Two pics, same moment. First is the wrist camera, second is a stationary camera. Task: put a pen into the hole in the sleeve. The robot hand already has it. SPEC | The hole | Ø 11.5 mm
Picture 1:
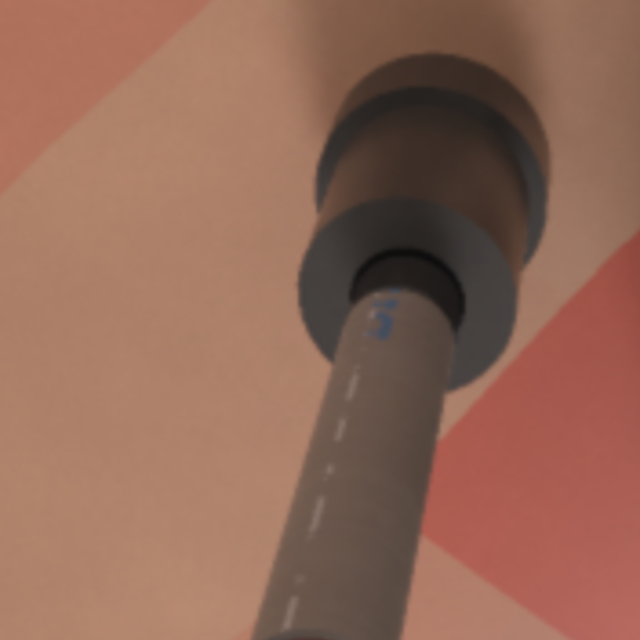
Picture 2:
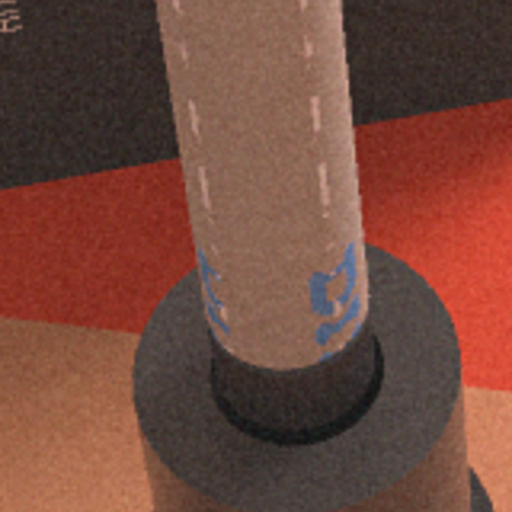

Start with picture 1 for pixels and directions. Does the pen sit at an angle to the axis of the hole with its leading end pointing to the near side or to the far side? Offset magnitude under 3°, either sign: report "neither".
neither
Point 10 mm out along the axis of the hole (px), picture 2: (286, 288)
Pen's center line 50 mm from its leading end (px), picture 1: (339, 589)
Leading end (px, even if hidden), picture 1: (408, 301)
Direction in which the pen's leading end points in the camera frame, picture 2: [-0.01, 0.62, 0.78]
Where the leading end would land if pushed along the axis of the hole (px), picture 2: (295, 369)
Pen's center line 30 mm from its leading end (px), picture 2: (262, 105)
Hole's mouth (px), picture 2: (297, 370)
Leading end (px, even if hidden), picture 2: (295, 368)
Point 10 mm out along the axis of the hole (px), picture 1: (396, 347)
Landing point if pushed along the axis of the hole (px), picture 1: (408, 301)
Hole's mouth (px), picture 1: (407, 301)
